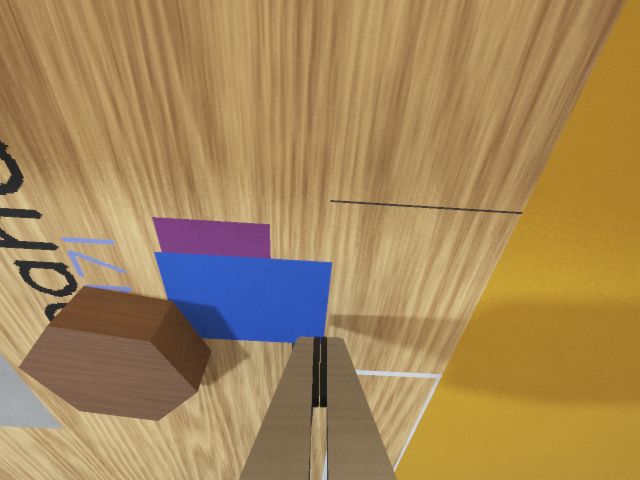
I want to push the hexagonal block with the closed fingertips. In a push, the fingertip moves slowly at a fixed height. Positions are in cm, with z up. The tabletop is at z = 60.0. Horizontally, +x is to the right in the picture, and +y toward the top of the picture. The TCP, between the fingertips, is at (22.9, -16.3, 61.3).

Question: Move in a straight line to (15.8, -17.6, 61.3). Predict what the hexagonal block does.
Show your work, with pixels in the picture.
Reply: The push goes from (320, 341) to (151, 359).
In the picture, it goes mostly left.
The center of mass is at (123, 358). Projected to the push's height, it's at (120, 364).
The push's line passes through the center of mass.
Pushing left, through the center of mass, slides it with almost no turn.
Answer: It slides along with almost no turn.
